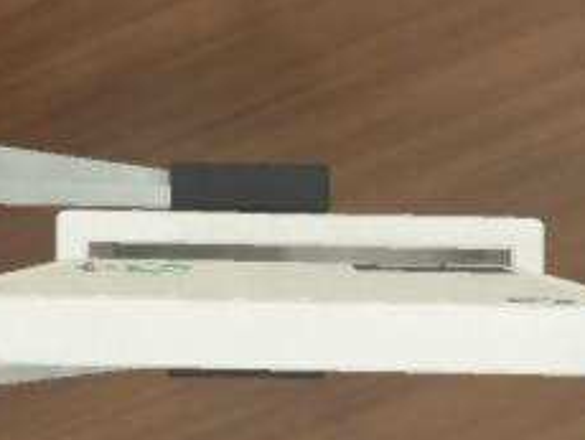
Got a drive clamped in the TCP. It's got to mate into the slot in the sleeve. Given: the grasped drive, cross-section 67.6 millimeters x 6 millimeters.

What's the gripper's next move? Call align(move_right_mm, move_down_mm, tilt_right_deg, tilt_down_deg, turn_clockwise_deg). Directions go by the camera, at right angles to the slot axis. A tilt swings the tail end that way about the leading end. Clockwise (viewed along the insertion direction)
align(1.1, 0.6, 0, 0, 0)
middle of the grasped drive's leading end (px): (292, 282)
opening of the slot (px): (299, 277)
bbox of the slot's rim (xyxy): [87, 241, 512, 312]
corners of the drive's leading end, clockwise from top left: (70, 258), (516, 266), (515, 306), (69, 297)
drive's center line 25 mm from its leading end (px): (292, 292)
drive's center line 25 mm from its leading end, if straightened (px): (292, 292)
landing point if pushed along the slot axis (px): (292, 273)
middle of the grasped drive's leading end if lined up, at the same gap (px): (300, 286)
